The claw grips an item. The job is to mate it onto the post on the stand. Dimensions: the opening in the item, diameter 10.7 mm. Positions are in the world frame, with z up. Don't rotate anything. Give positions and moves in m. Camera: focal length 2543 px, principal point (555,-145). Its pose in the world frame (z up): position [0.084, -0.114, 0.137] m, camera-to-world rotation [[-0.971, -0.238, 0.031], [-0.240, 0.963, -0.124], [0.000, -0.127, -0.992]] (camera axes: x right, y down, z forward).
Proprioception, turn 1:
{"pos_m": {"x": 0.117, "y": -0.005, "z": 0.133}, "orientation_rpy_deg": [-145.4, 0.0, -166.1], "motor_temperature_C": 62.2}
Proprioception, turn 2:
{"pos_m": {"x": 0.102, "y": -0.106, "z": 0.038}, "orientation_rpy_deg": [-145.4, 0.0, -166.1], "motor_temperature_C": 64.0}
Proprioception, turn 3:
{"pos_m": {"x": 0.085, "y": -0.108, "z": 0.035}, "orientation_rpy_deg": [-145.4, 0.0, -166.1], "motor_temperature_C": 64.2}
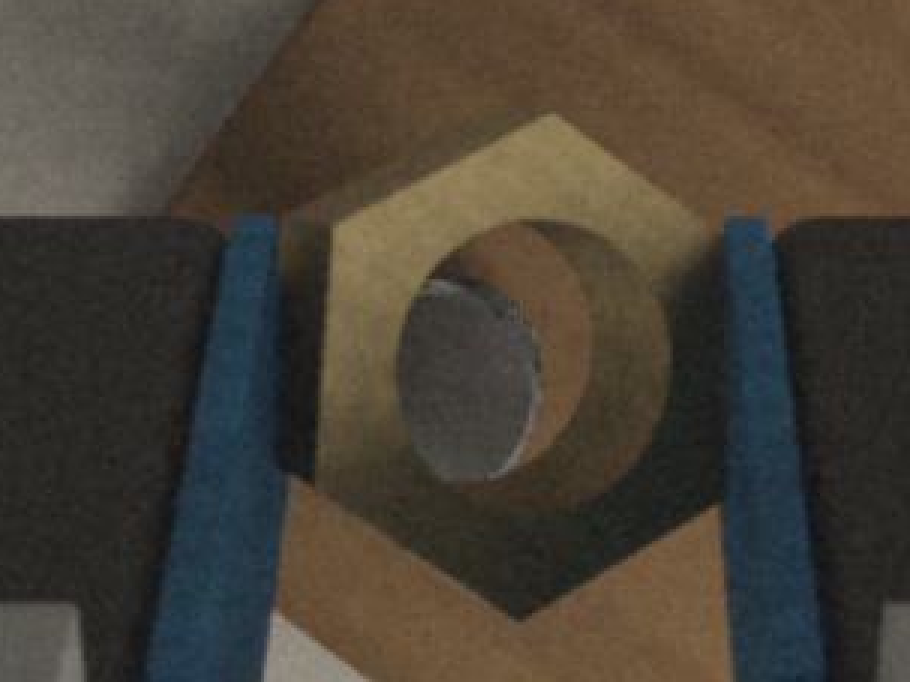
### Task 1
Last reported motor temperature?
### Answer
64.2 C
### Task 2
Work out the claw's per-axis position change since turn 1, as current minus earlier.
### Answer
{"x": -0.032, "y": -0.103, "z": -0.098}
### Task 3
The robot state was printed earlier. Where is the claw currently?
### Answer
{"x": 0.085, "y": -0.108, "z": 0.035}
